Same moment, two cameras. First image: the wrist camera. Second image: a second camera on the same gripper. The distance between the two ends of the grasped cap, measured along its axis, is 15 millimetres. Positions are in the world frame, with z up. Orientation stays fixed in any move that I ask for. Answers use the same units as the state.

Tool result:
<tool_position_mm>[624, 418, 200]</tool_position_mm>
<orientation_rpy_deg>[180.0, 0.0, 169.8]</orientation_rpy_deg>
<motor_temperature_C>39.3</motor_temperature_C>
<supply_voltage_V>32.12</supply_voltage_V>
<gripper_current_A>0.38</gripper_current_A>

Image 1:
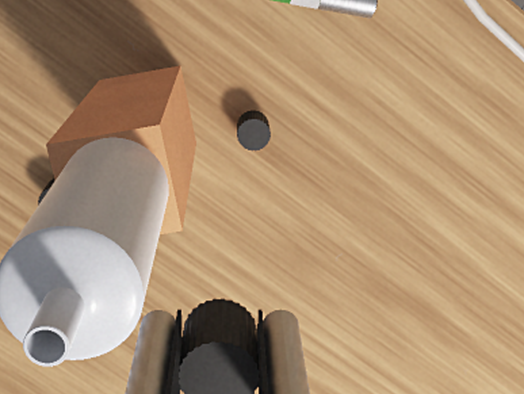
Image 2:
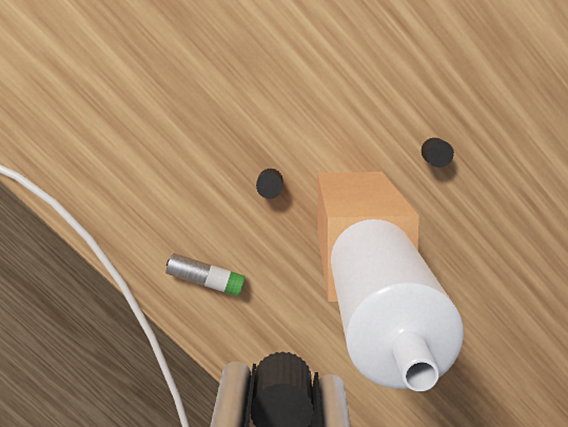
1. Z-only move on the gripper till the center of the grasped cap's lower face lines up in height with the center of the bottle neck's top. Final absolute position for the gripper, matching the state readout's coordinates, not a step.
[624, 418, 198]

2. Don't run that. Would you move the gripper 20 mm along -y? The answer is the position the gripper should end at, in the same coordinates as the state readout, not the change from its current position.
[624, 398, 200]

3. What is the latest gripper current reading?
0.38 A
